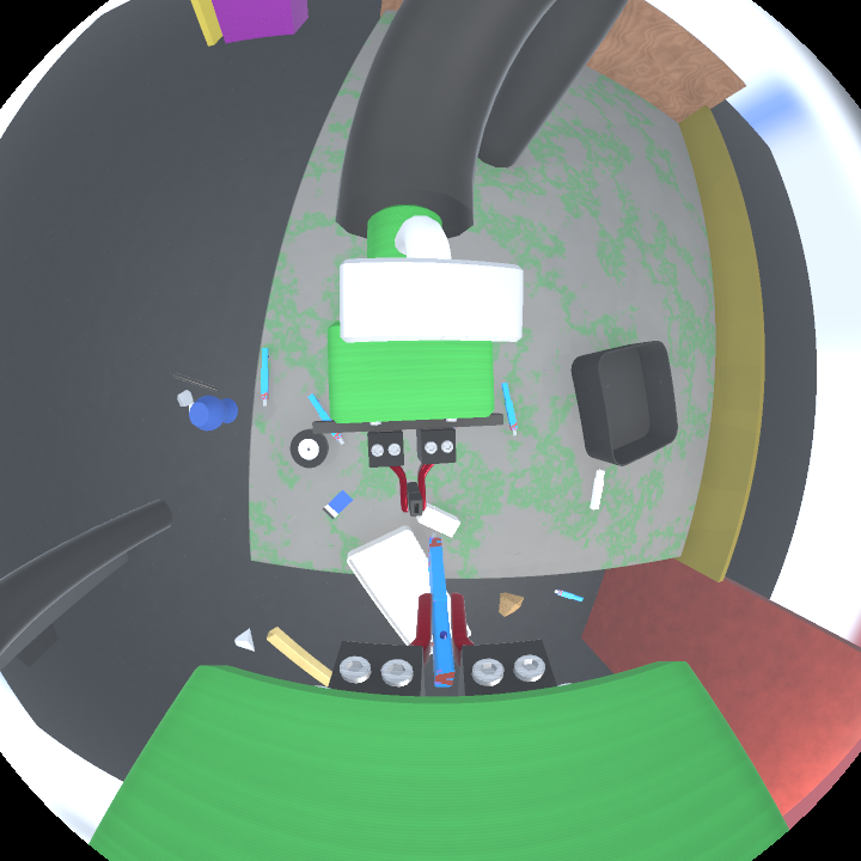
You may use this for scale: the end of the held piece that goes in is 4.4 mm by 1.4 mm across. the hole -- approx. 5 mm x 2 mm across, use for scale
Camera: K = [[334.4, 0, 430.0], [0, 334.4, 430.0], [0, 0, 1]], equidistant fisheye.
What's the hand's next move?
Tilt the held piece's rear end 7 degrees right and 4 degrees to the far side, pivoting on its tip. Turn it 5 degrees counterclockwise, as seen from its rear end. Move the held piece 3.4 mm left and 0.8 mm to the far side. Then push it straight in.
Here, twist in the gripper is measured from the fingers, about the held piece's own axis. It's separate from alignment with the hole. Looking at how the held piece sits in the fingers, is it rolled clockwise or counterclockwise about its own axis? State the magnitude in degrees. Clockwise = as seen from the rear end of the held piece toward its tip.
Hard to tell from this view: somewhere between 28 degrees clockwise and 6 degrees counterclockwise. I'd look again from closer, or from another side.
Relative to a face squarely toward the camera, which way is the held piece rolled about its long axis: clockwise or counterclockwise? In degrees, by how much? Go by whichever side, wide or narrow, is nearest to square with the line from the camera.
Hard to tell from this view: probably between 29 degrees clockwise and 5 degrees counterclockwise. I'd look again from closer, or from another side.
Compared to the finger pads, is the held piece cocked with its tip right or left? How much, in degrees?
left, 3 degrees
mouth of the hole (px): (416, 508)
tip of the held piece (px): (433, 537)
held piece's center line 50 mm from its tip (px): (440, 624)
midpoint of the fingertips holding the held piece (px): (441, 598)
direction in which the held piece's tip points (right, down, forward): [-0.03, -0.19, 0.98]
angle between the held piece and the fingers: 3 degrees
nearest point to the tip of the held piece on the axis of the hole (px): (425, 541)
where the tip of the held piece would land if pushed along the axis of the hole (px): (423, 505)
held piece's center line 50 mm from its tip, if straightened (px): (464, 627)
